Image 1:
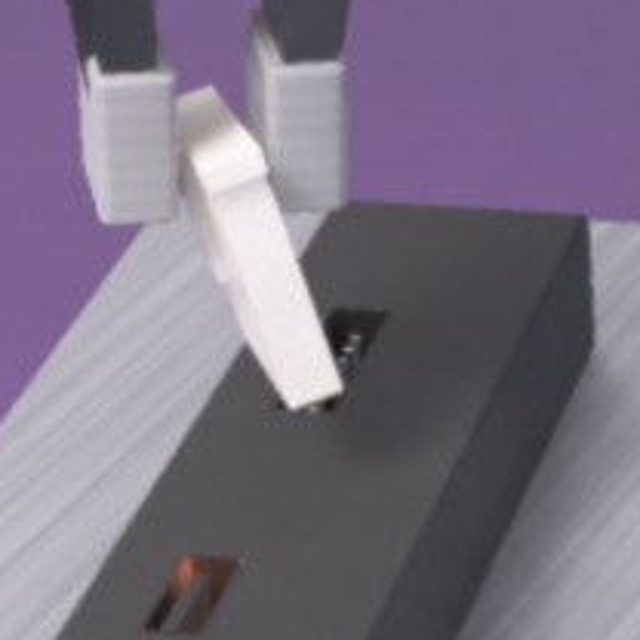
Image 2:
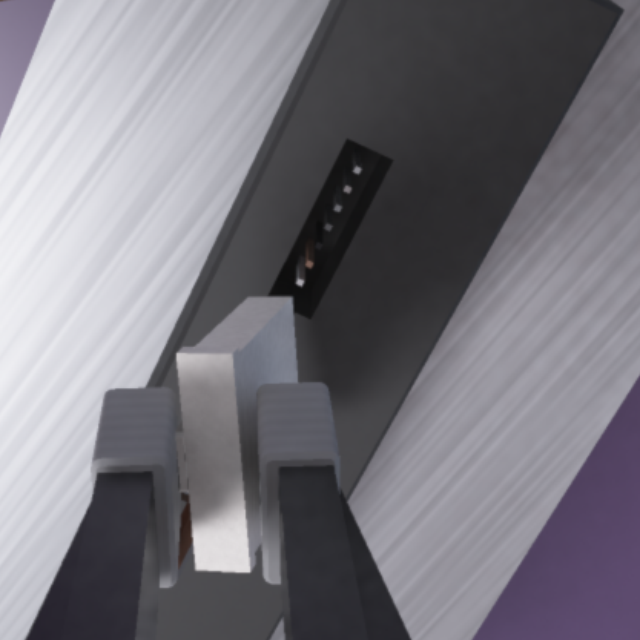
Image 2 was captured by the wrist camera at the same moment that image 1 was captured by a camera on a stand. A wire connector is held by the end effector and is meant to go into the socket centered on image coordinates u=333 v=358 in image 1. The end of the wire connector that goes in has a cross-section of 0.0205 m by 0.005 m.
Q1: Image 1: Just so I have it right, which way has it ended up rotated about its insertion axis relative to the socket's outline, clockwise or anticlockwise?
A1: Anticlockwise

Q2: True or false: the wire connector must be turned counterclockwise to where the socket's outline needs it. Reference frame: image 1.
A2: False

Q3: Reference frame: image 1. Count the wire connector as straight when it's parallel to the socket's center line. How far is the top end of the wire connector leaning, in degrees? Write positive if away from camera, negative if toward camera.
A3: +5°

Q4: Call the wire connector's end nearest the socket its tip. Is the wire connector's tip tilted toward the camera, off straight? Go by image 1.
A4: Yes.

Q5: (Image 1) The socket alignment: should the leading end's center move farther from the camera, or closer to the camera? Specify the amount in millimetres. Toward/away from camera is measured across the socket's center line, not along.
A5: 16 mm farther

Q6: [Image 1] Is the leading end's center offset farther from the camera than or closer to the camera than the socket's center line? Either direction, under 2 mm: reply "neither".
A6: closer

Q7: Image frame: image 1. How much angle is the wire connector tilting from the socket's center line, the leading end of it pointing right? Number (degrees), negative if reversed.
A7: 13

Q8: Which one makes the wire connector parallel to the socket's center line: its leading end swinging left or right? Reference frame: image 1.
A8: left

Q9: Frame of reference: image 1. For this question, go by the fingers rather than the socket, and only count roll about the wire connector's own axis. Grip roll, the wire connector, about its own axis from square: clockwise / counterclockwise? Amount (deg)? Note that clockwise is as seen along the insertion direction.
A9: 3 degrees counterclockwise

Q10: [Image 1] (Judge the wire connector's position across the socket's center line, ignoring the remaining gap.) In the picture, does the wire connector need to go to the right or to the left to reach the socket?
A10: It needs to go to the right.

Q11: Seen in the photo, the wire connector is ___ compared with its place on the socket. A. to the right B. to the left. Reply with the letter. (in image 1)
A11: B
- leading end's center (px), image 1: [293, 364]
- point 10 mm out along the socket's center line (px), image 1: [324, 266]
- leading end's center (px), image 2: [277, 384]
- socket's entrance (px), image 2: [328, 231]
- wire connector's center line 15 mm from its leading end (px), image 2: [240, 430]
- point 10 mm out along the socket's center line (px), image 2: [328, 260]
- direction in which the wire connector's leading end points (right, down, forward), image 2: [0.26, -0.24, 0.93]
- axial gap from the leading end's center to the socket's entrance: 8 mm
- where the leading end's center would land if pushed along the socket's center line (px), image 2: [279, 355]
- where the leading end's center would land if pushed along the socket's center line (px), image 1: [301, 440]
